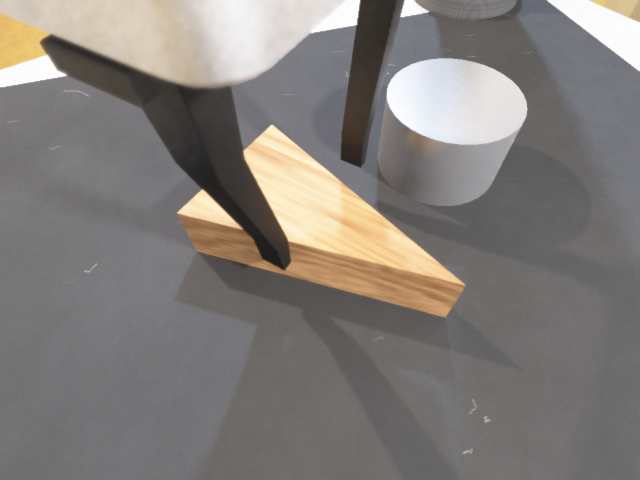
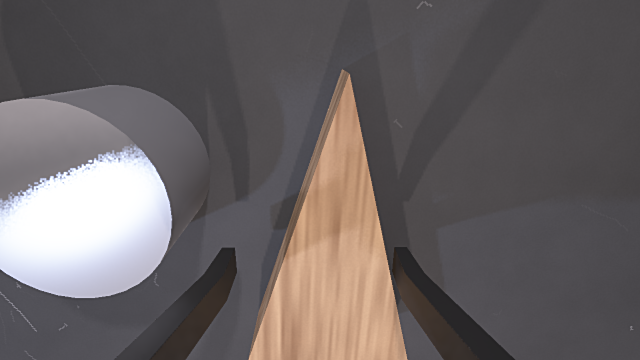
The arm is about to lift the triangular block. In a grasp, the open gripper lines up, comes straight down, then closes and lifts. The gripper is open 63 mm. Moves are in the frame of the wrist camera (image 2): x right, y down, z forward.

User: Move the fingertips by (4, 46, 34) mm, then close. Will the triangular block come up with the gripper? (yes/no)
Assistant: no

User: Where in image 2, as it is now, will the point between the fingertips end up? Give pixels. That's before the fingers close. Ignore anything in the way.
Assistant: (323, 337)

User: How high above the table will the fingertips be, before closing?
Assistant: 6 mm
